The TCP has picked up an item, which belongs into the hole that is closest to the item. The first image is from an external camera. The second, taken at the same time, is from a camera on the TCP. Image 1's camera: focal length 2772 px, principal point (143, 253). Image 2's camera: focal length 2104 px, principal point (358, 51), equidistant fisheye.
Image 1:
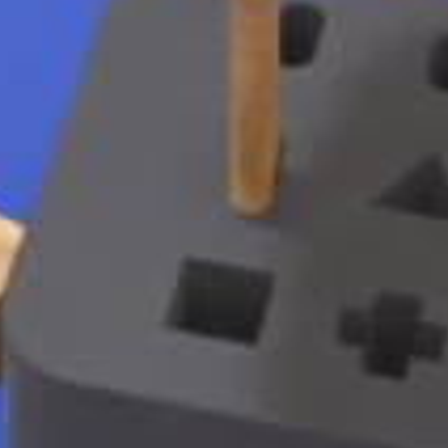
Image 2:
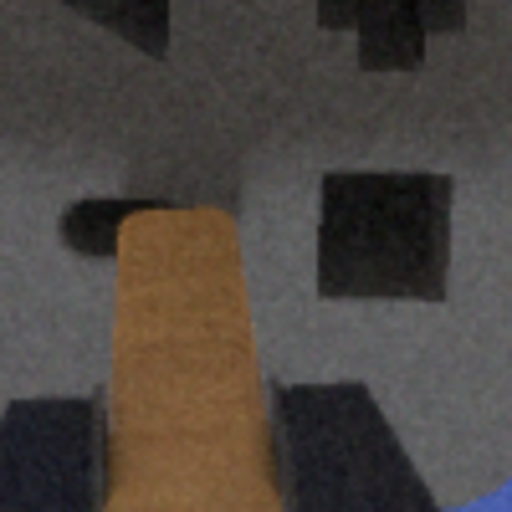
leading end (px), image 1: (253, 180)
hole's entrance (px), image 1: (260, 162)
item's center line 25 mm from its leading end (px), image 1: (255, 32)
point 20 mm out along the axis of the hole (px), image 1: (267, 39)
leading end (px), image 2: (178, 235)
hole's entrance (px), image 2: (122, 229)
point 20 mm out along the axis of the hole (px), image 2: (101, 298)
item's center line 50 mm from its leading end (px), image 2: (191, 473)
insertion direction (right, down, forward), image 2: [-0.04, -0.15, 0.99]
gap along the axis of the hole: 2 mm
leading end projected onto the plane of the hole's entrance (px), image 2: (179, 229)
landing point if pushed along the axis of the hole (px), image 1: (252, 191)
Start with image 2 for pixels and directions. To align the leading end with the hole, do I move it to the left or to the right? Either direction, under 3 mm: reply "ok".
left
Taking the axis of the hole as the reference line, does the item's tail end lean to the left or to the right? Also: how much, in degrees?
right, 4 deg
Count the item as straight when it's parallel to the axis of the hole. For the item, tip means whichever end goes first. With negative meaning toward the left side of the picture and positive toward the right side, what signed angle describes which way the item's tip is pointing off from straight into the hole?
-4°
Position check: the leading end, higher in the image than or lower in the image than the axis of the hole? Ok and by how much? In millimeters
0 mm
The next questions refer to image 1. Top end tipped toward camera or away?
toward
